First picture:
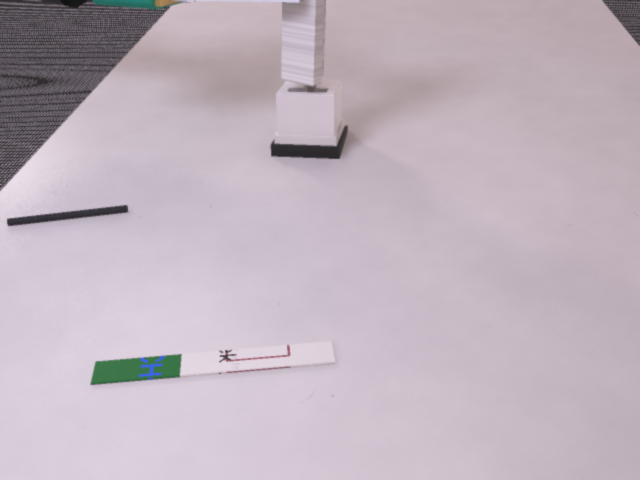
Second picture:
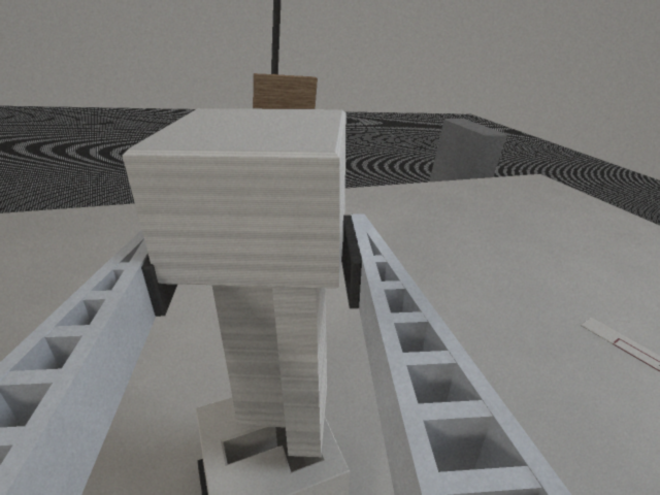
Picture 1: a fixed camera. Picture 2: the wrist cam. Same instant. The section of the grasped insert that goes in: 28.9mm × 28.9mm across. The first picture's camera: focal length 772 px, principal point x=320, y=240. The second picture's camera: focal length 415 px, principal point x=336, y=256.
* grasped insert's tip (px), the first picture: x=308, y=79
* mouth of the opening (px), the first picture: x=309, y=86
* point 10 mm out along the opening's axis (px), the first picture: x=309, y=73
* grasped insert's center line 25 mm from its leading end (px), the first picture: x=309, y=46
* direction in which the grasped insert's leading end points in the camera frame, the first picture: [-0.03, 0.90, 0.44]
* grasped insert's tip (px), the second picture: x=282, y=419
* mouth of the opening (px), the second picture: x=267, y=437
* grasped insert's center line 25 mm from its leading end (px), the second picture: x=277, y=365
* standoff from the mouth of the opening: 6.8 mm
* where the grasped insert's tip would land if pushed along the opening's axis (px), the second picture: x=283, y=431
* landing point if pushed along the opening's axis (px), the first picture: x=308, y=88
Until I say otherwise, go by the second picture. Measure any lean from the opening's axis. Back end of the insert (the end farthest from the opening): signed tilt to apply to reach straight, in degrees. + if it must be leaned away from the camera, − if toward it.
-3°
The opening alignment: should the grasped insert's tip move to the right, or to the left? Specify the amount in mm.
left, 5.7 mm
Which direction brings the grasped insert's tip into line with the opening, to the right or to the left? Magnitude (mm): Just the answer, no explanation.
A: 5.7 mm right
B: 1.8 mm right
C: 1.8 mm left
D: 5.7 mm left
D
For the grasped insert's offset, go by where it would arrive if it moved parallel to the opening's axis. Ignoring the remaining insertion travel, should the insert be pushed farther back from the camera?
No.
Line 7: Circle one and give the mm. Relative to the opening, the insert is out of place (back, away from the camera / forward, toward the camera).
Back, away from the camera, 1.2 mm
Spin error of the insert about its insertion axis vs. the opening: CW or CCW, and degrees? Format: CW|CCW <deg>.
CW 25
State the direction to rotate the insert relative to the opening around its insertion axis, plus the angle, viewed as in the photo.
counterclockwise, 25°
